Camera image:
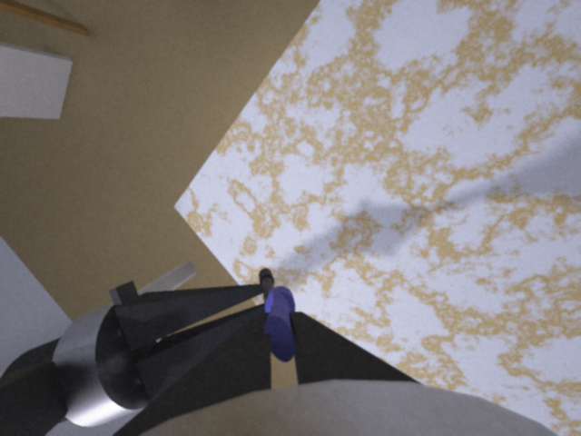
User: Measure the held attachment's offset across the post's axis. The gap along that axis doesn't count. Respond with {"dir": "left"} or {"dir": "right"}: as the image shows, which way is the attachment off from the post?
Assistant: {"dir": "right"}
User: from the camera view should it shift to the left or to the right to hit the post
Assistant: to the left
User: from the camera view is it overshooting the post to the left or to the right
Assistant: to the right
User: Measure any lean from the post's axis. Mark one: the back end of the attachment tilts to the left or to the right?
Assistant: left
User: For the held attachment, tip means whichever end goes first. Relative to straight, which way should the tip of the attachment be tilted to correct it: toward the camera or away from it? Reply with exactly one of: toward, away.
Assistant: toward
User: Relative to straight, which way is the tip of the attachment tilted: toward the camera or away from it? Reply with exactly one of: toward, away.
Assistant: away
